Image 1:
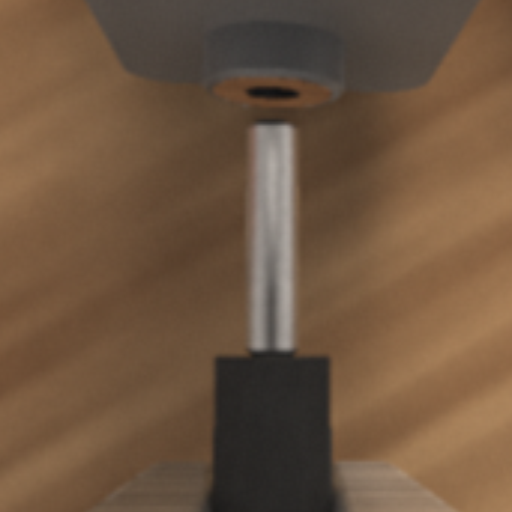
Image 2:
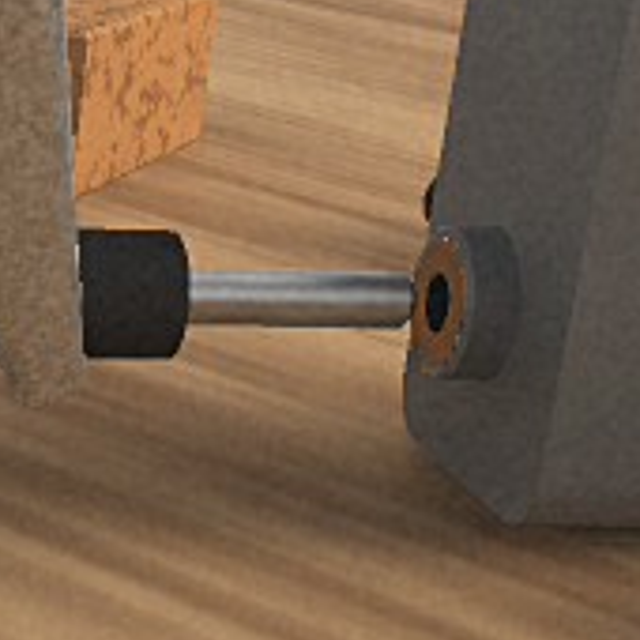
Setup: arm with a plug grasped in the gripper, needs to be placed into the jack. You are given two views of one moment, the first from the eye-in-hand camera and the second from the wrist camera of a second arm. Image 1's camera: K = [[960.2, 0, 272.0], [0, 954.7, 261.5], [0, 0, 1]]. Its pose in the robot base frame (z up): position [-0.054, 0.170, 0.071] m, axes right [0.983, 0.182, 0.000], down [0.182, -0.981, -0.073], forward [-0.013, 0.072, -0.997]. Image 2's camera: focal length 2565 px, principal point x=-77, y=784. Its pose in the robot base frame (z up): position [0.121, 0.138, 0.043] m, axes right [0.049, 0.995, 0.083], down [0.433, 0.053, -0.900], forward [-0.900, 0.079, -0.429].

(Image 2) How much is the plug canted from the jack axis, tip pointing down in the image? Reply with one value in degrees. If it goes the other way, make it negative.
-1
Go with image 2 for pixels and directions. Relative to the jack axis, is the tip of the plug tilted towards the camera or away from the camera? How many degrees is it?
3 deg away
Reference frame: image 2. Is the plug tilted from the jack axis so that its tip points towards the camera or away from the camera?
Away
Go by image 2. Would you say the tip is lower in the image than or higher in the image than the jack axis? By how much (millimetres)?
0.0 mm
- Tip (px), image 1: x=272, y=122
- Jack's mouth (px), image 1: x=272, y=92
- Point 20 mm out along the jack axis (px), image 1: x=260, y=351
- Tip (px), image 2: x=407, y=301
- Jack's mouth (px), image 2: x=437, y=302
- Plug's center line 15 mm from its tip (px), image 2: x=209, y=296
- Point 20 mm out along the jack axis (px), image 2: x=169, y=293
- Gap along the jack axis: 2.3 mm
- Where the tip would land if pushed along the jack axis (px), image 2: x=438, y=302
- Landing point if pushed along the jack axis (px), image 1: x=273, y=92
